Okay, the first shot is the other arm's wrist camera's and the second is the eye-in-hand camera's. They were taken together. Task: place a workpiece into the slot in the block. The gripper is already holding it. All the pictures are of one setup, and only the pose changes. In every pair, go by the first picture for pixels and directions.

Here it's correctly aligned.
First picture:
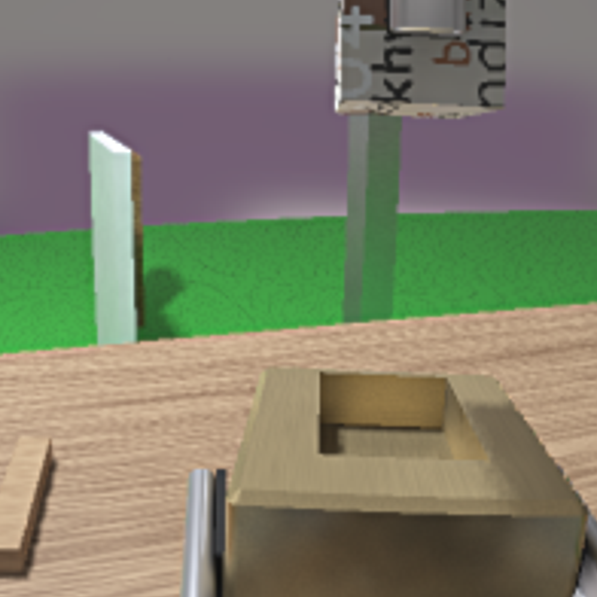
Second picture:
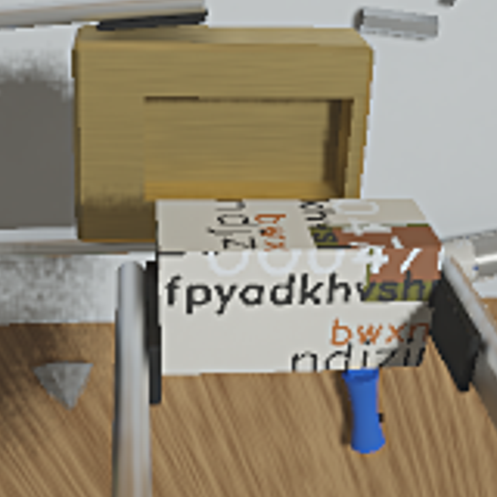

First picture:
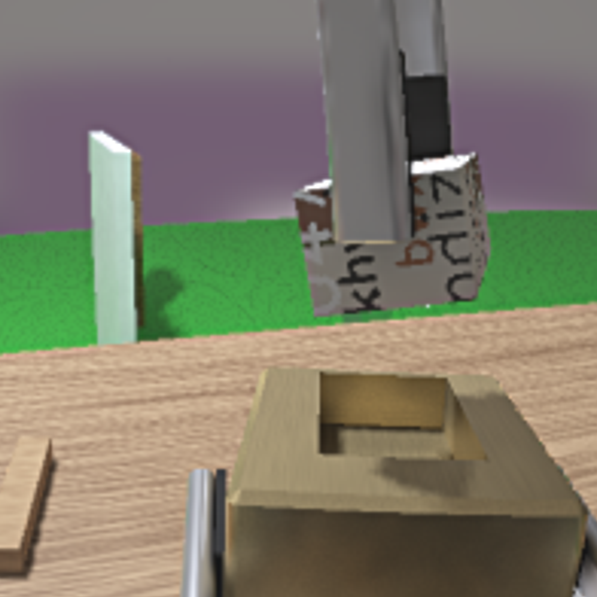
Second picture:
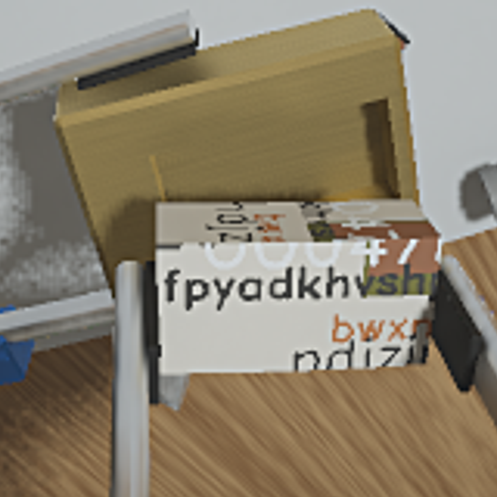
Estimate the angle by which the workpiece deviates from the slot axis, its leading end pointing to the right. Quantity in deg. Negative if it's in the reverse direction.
11.4
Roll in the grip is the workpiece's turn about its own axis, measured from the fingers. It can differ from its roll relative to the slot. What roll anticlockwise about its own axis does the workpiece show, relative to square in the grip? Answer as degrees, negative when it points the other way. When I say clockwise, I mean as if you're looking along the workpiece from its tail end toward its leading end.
1.2
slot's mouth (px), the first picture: (392,410)
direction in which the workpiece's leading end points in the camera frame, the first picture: [0.18, 0.96, 0.21]

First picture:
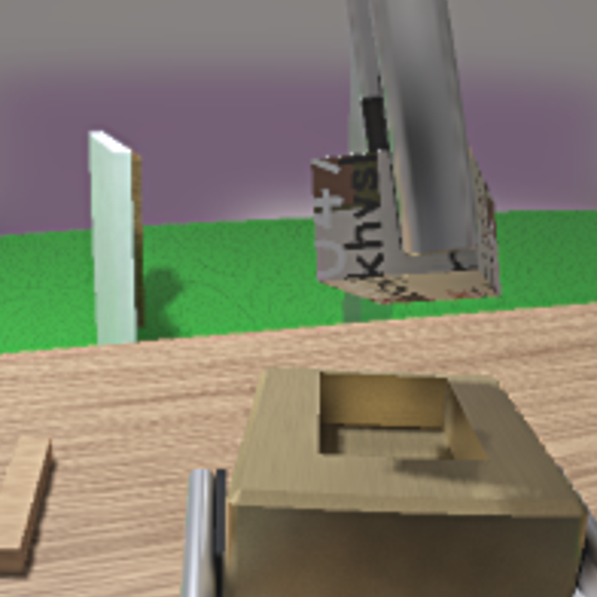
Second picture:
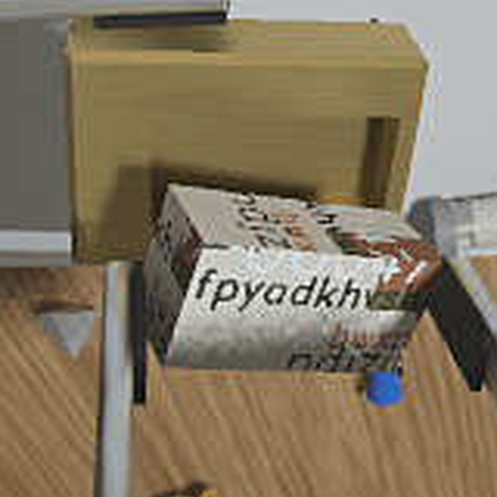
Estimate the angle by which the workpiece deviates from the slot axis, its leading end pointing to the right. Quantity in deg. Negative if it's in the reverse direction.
6.5
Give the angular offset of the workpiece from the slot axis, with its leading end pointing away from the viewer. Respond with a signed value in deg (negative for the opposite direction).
-14.7
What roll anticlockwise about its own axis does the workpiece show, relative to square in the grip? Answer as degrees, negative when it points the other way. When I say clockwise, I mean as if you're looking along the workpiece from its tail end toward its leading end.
-15.1
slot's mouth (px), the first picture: (392,410)
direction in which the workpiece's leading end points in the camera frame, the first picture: [0.04, 1.00, -0.04]

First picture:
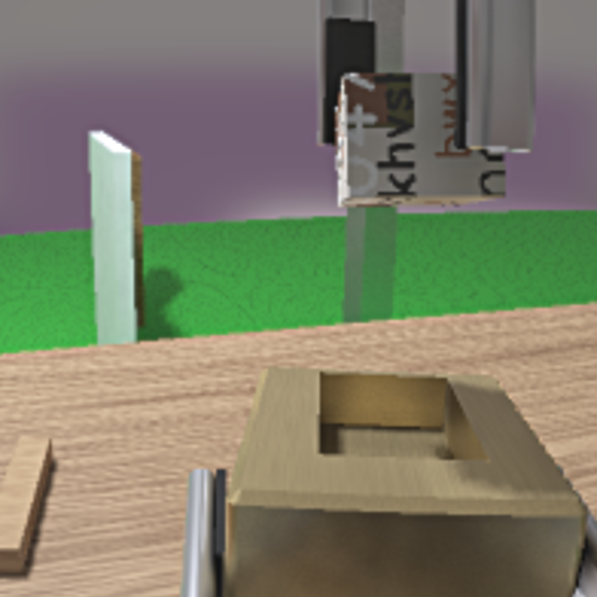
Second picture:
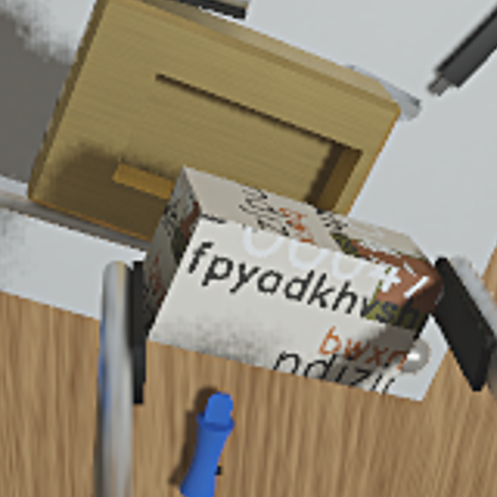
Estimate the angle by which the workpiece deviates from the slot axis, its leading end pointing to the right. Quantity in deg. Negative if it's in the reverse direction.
3.7
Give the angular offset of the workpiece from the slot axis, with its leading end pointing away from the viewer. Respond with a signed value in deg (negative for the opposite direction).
-5.2
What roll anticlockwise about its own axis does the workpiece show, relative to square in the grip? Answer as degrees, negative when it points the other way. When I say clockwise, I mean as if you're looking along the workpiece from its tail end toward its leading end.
-20.4
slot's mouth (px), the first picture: (392,410)
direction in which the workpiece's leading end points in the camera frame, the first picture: [0.03, 0.99, 0.13]
